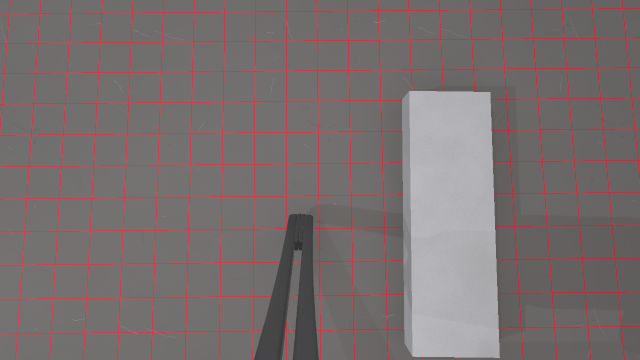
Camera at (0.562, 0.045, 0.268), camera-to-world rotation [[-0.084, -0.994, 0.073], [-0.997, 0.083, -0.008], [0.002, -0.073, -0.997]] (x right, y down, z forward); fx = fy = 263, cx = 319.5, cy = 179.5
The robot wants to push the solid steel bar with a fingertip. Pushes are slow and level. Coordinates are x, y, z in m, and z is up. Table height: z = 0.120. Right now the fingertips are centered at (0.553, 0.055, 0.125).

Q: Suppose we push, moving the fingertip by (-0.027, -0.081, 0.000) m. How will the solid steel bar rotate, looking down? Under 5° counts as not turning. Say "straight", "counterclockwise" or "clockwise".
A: counterclockwise
